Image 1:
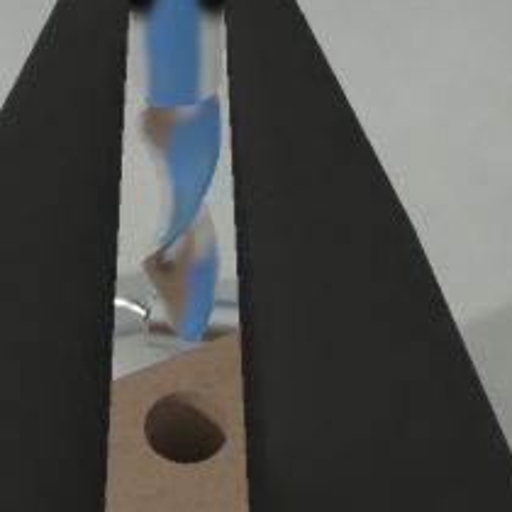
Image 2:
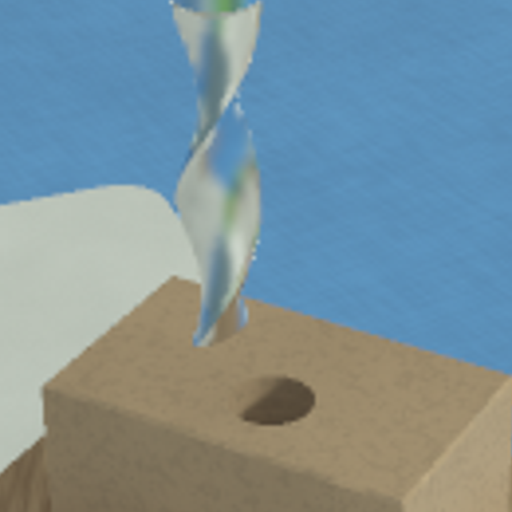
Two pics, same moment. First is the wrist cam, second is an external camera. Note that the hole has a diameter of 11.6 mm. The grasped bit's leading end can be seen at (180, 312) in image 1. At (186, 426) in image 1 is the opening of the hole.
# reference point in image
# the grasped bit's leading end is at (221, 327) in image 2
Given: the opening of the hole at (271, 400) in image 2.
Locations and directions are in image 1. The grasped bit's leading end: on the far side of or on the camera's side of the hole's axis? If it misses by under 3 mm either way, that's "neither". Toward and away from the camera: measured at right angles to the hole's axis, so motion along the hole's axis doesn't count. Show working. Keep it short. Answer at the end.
Image 1: lower end at (180, 312), hole at (186, 426)
Image 2: lower end at (221, 327), hole at (271, 400)
Let g be the gap along the axis, d the offset away from image 1's camera, and s the offset to the right in image 1
s ≈ -0.8 mm
In image 1 it looks 14.8 mm out along the axis: 0.55 g + 0.83 d = 14.8
In image 2 it looks 9.2 mm out along the axis: 0.83 g - 0.31 d + 0.47 s = 9.2
Solving: g = 14.6 mm, d = 8.2 mm
Answer: far side

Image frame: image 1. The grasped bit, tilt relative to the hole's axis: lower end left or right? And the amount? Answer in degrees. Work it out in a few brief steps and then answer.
Lower end at (180, 312)
50 mm back along its center line: (177, 43)
If it were straight, that would be at (180, 42)
The difference has a component of 2.7 px left
At about 8.77 px/mm, that's 2.7 / 8.77 = 0.3 mm
Its tail end leans asin(0.3 / 50) = 0° that way
Answer: 0 degrees
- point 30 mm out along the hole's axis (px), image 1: (186, 288)
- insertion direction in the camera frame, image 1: [0.00, 0.74, 0.67]
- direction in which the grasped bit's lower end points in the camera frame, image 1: [0.01, 0.74, 0.67]
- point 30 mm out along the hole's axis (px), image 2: (269, 199)
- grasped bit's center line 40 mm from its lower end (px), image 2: (216, 34)
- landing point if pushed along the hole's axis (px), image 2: (223, 422)
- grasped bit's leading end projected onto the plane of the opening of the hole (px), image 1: (180, 377)
